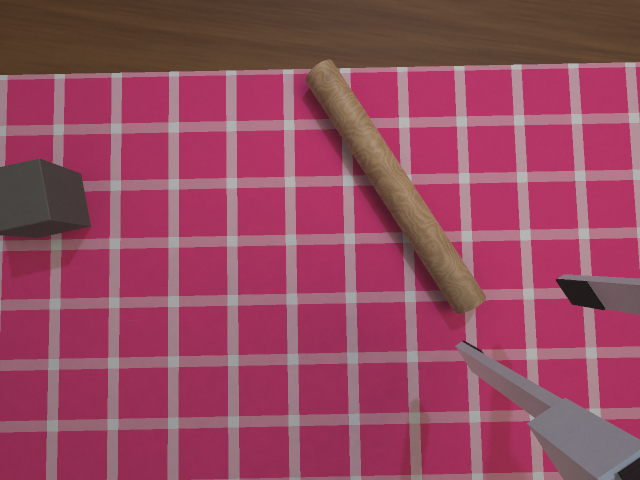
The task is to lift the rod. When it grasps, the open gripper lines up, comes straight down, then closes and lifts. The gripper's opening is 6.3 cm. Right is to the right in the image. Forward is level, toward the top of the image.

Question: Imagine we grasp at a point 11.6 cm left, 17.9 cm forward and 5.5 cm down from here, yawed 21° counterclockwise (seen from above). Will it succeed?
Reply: No.
